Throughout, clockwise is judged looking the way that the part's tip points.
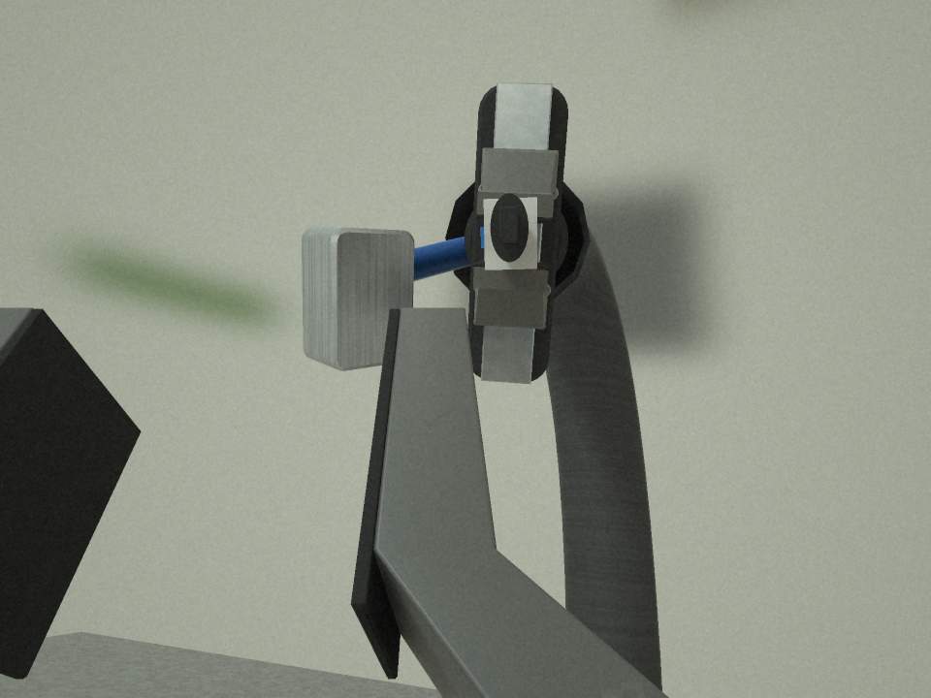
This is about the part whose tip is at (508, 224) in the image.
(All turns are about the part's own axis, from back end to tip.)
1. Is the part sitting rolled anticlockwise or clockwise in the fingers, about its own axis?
Clockwise
